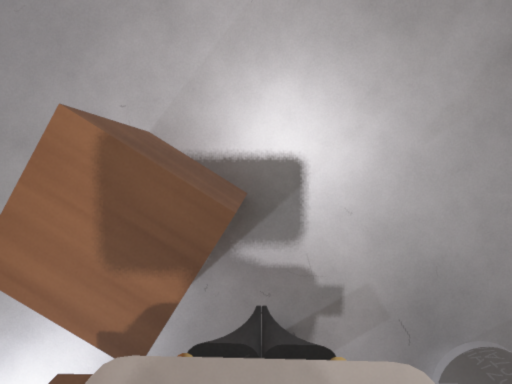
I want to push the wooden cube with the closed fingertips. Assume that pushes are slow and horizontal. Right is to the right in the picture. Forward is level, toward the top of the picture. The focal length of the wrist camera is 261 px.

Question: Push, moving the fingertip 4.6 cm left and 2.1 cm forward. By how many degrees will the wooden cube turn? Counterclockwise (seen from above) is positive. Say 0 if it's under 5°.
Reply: -11

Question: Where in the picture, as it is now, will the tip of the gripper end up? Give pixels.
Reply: (148, 259)

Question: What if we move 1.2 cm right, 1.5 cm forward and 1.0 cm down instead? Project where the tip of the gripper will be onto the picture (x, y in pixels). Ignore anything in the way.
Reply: (289, 267)

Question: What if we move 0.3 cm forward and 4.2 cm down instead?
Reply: (261, 264)
